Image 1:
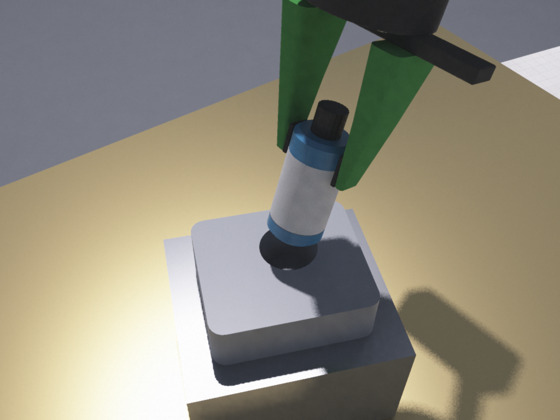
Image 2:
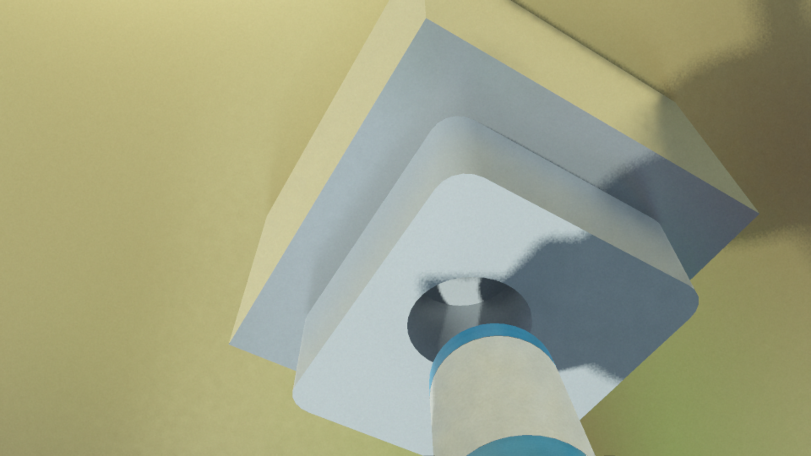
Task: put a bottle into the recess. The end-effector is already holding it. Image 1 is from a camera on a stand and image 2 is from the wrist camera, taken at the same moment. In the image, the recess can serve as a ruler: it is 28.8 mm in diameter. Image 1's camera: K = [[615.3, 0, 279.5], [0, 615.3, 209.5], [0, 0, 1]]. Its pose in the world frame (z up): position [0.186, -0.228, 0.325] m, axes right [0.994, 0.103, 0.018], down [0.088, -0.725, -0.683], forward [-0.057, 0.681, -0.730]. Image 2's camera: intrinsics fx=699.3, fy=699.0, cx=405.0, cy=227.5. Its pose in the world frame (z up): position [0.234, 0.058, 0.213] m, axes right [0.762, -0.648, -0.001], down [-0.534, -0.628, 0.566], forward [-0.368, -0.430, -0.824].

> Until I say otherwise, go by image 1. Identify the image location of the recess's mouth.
[288, 246]

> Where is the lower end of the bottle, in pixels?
[293, 231]

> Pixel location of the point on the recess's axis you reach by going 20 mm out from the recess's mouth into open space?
[289, 219]

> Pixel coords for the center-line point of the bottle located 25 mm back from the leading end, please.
[308, 187]

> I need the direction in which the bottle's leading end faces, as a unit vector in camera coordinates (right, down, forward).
[-0.24, 0.80, 0.55]

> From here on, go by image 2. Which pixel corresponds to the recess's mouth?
[469, 325]

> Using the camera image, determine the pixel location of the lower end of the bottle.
[491, 377]

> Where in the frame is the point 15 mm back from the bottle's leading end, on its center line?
[500, 415]

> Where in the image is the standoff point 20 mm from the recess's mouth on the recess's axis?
[476, 391]

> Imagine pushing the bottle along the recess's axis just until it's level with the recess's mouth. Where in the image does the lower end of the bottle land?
[484, 328]

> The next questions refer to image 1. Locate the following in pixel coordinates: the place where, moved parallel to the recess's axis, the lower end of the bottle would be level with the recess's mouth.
[292, 251]

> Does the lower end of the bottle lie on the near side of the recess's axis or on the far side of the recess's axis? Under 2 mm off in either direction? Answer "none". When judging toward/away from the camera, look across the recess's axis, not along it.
Near side

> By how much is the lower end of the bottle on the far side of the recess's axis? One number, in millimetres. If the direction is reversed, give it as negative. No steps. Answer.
-3.0

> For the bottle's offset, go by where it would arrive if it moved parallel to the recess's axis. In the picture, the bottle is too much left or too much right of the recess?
Too much right

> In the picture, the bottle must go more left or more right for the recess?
More left

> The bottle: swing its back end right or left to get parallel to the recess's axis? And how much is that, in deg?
12 degrees left

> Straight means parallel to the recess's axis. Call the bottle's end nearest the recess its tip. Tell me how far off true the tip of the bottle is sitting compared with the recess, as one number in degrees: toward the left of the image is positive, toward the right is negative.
12°

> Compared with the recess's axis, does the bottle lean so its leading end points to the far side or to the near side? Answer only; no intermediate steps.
Near side

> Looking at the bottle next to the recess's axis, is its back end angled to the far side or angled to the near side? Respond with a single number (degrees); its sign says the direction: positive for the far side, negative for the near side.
13
